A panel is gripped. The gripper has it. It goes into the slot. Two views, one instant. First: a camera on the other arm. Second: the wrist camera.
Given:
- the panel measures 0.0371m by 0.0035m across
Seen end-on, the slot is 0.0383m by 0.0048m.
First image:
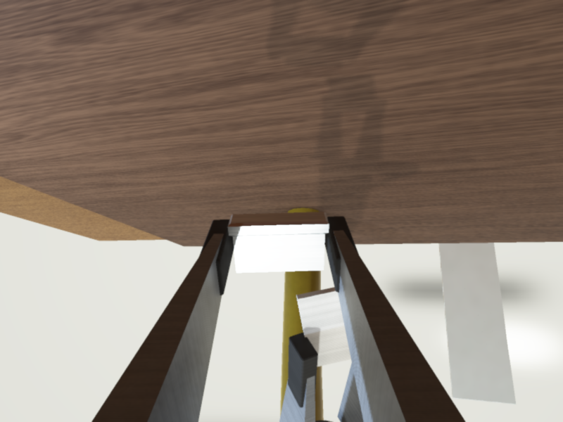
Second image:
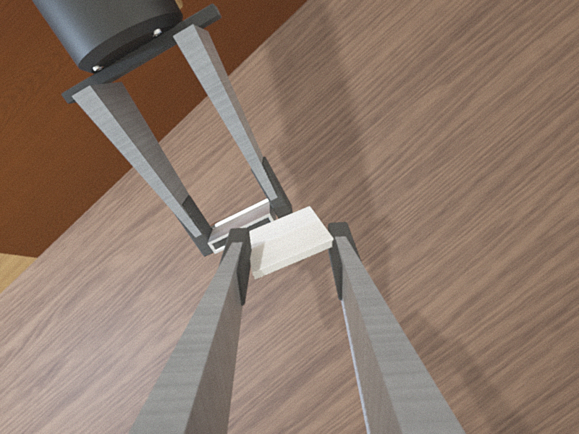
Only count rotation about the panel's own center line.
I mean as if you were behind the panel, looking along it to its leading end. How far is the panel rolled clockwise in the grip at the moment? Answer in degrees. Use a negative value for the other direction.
-17.6
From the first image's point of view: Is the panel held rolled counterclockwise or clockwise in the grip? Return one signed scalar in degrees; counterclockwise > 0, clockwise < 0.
-17.6
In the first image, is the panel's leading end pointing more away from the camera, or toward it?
toward
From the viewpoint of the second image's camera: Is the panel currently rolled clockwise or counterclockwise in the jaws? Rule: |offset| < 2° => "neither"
counterclockwise
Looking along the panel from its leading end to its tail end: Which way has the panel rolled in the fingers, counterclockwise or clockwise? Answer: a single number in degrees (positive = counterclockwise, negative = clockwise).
-17.6
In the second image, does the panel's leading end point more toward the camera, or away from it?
away
